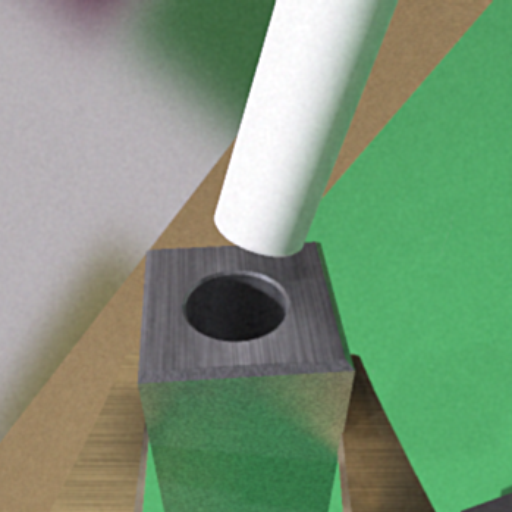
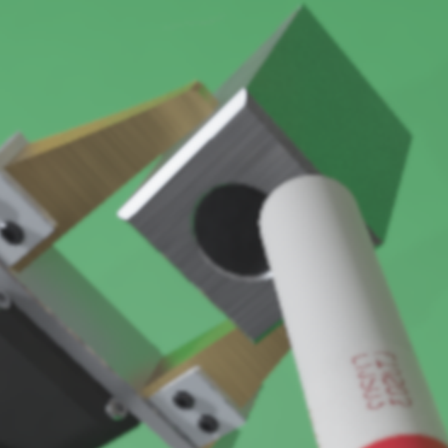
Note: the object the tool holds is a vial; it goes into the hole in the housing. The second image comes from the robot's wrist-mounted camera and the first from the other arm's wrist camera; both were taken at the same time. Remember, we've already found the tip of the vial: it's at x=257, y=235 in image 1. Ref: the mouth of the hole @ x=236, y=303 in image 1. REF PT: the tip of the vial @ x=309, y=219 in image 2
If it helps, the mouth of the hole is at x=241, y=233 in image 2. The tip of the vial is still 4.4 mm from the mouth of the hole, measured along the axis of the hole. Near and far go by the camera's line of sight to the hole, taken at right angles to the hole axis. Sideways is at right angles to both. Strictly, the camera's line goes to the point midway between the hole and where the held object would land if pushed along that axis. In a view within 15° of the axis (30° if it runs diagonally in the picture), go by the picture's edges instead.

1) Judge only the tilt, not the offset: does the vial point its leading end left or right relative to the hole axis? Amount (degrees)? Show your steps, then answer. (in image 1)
Leading end at x=257, y=235
30 mm back along its center line: x=315, y=64
If it were straight, that would be at x=259, y=65
The difference has a component of 58.6 px right
At about 6.52 px/mm, that's 58.6 / 6.52 = 9.0 mm
Its tail end leans asin(9.0 / 30) = 17° that way, so its leading end points left
=> 17 degrees left
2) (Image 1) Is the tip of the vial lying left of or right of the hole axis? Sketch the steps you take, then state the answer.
Leading end at x=257, y=235, hole at x=236, y=303
Gap along the axis ≈ 4.4 mm
Pushed straight in, it lands at x=257, y=255
Its miss has a component of 21.5 px right
Scale that way ≈ 5.46 px/mm
Offset = 21.5 / 5.46 = 3.9 mm
=> right
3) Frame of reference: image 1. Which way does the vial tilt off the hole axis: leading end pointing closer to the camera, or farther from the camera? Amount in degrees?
12 degrees closer
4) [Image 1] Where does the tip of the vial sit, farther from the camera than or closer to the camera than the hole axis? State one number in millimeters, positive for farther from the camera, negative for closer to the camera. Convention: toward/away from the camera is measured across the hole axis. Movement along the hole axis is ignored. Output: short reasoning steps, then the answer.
Image 1: leading end at x=257, y=235, hole at x=236, y=303
Image 2: leading end at x=309, y=219, hole at x=241, y=233
Let g be the gap along the axis, d the offset away from image 1's camera, and s the offset to the right in image 1
s ≈ 3.9 mm
In image 1 it looks 12.5 mm out along the axis: 0.75 g + 0.66 d - 0.02 s = 12.5
In image 2 it looks -8.0 mm out along the axis: 0.48 g - 0.81 d + 0.33 s = -8.0
Solving: g = 4.4 mm, d = 14.1 mm
=> 14.1
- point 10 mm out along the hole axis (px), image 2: x=228, y=258
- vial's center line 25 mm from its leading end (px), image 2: x=337, y=303
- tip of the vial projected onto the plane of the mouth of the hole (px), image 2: x=313, y=208
